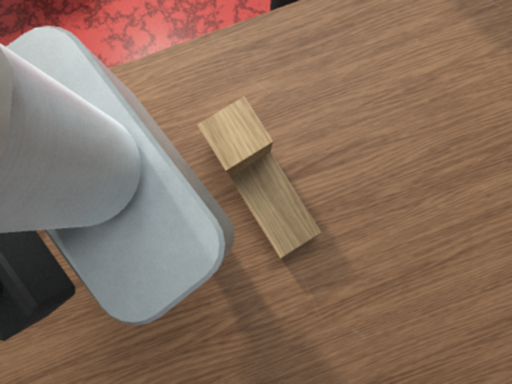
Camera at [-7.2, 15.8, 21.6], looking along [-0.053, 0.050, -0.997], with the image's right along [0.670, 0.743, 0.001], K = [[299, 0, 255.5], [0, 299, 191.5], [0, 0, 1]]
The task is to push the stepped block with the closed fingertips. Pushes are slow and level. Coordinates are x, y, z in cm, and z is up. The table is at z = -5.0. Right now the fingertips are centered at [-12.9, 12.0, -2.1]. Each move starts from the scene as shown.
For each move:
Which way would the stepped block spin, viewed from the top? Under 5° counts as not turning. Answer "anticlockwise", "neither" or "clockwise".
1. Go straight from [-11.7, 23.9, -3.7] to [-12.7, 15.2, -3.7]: anticlockwise
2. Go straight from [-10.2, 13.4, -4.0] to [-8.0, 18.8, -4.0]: anticlockwise
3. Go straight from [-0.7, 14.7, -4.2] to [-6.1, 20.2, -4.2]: anticlockwise
